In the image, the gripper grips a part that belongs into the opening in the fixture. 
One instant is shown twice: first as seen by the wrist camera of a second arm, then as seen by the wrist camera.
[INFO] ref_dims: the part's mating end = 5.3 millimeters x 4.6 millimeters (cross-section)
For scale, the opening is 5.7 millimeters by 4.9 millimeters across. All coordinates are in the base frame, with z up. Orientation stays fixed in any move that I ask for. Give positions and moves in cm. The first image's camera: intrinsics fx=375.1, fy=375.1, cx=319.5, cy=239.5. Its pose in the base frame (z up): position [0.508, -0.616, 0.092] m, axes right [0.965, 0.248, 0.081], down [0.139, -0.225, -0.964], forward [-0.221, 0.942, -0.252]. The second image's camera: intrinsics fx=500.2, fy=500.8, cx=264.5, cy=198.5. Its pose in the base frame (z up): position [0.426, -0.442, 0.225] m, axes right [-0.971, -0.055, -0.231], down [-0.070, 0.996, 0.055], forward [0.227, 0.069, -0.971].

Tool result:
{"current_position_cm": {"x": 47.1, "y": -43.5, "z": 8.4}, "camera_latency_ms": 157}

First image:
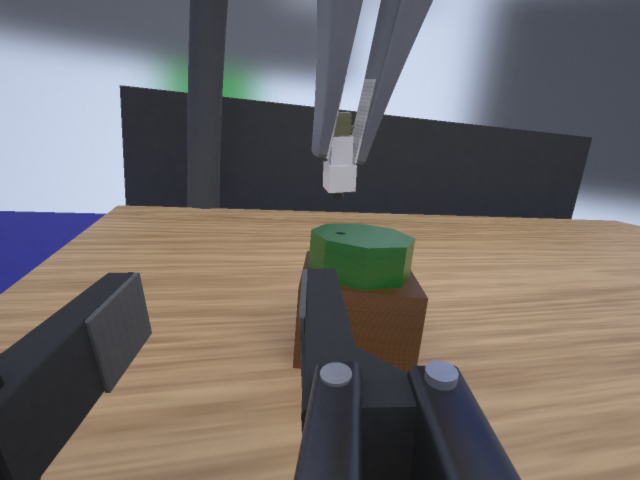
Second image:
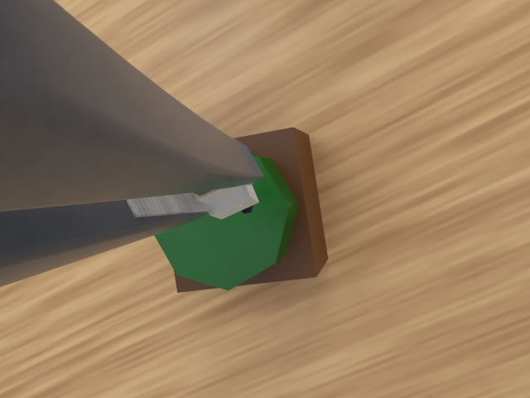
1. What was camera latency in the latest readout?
157 ms
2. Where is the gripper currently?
{"x": 47.1, "y": -43.5, "z": 8.4}
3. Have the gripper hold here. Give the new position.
{"x": 47.1, "y": -43.5, "z": 8.4}
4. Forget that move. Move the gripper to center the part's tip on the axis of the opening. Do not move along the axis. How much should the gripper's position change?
{"x": 0.2, "y": 0.5, "z": 0.0}
